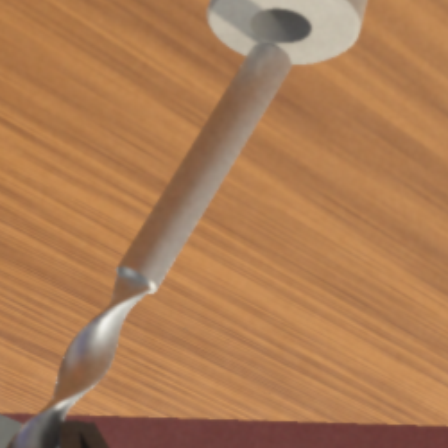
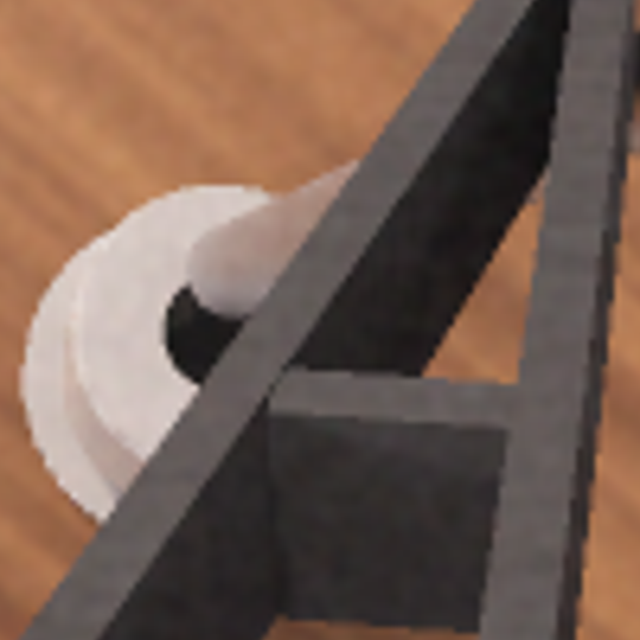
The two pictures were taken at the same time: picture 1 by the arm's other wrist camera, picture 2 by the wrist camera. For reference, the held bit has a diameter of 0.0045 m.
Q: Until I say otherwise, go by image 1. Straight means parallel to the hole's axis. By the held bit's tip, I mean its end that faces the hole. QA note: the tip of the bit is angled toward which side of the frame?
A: Right
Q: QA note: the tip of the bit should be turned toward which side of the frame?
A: Left
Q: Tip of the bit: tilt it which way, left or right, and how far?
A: 15° to the left
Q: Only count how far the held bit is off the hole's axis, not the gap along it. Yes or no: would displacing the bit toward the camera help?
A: Yes
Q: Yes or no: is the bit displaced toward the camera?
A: No
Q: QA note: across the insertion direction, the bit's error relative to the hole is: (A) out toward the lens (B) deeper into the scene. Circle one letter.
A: B
